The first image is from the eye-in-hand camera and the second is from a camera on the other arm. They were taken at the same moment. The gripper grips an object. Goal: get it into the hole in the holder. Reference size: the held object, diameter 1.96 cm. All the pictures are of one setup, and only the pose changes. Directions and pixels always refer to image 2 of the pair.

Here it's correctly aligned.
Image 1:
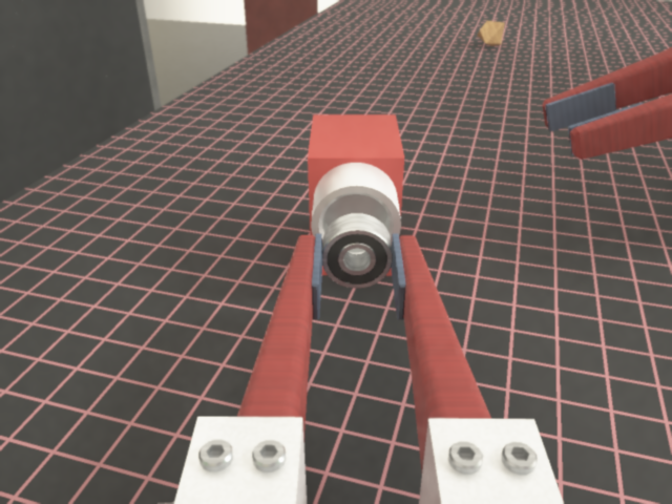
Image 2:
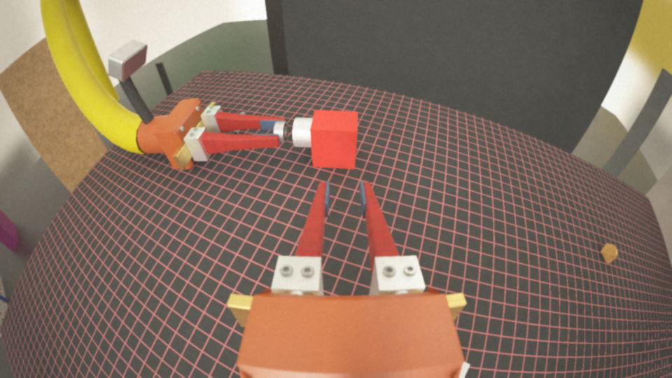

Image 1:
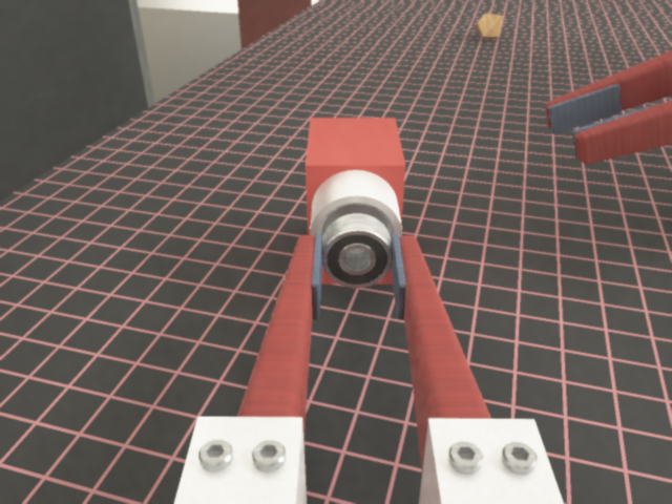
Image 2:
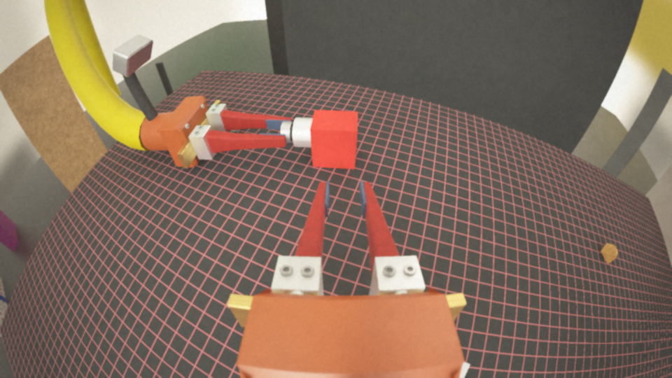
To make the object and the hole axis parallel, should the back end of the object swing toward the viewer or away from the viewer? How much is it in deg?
0 degrees
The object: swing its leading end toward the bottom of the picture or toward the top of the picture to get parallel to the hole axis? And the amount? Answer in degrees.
0 degrees
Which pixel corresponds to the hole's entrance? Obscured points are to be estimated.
(296, 132)

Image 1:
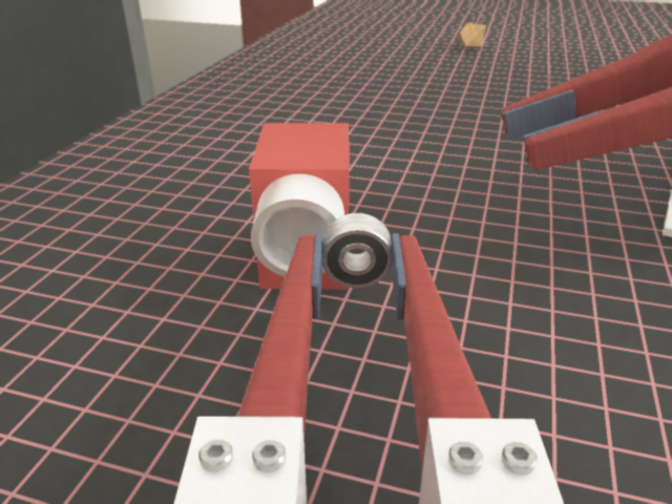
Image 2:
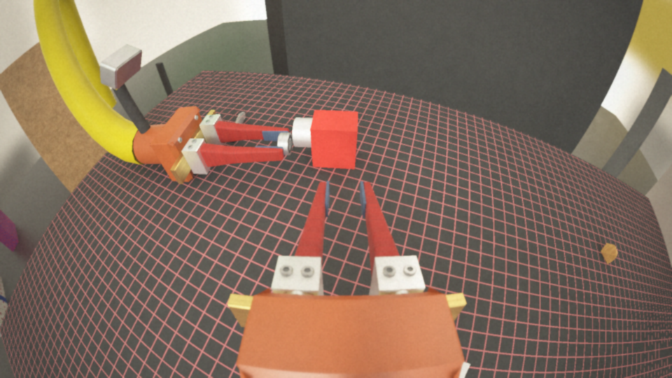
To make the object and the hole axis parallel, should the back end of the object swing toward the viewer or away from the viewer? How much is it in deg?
0 degrees
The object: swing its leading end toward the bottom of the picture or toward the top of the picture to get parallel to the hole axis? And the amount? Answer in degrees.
0 degrees
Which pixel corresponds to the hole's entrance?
(296, 132)

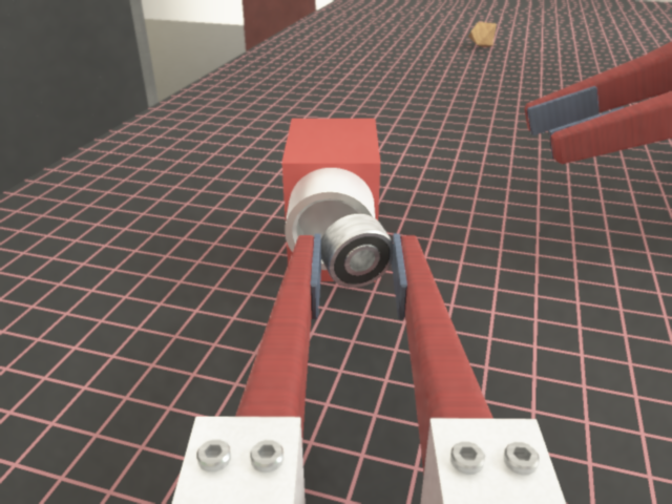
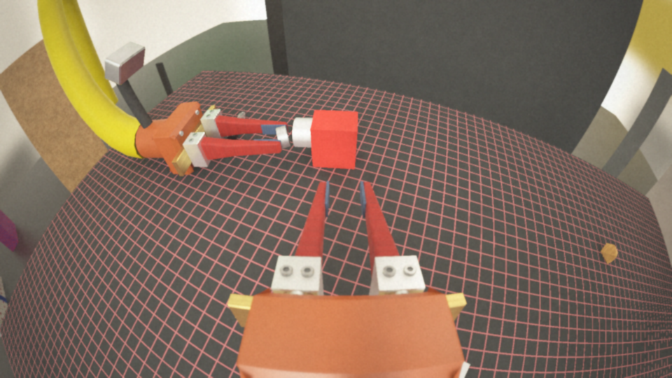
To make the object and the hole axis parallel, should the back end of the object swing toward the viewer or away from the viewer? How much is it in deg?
Away, 12 degrees
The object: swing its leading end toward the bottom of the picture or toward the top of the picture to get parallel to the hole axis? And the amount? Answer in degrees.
Down, 17 degrees
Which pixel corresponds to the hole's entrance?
(296, 132)

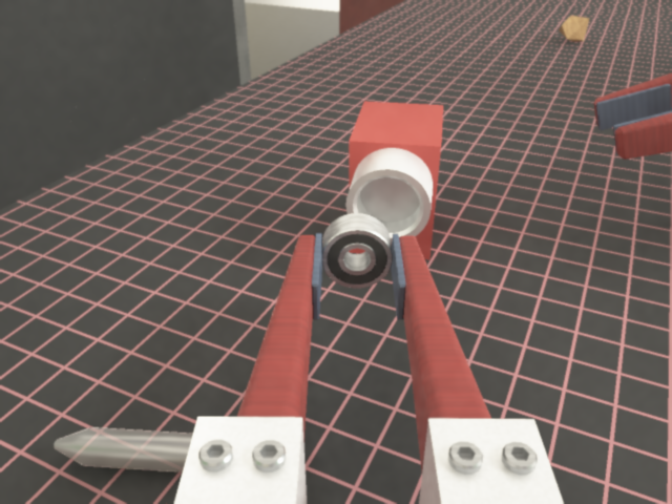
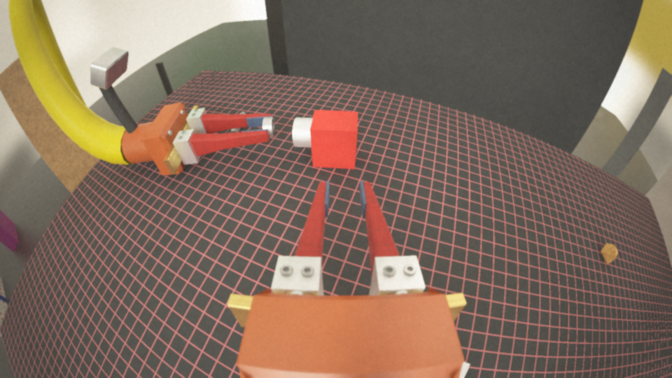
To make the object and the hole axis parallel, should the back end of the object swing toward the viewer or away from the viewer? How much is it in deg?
Away, 8 degrees
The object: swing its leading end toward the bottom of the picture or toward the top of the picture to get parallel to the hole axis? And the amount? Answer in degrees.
Down, 5 degrees
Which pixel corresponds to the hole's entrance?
(296, 132)

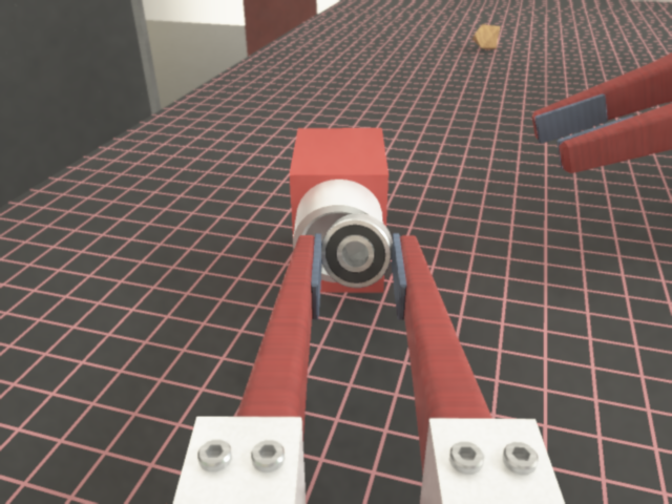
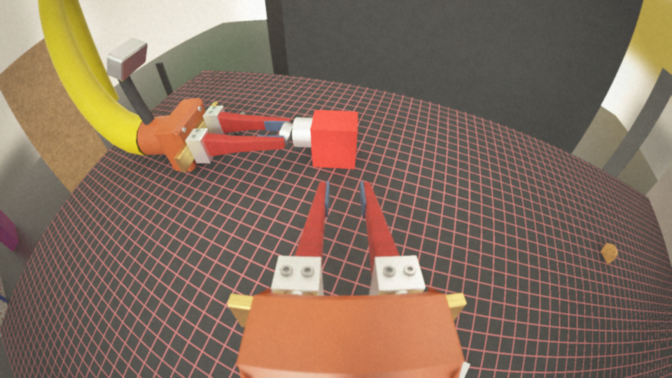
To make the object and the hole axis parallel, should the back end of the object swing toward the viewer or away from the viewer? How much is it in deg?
Away, 6 degrees
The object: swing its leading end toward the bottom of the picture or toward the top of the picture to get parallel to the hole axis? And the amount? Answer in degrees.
Up, 19 degrees
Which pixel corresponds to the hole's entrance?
(296, 132)
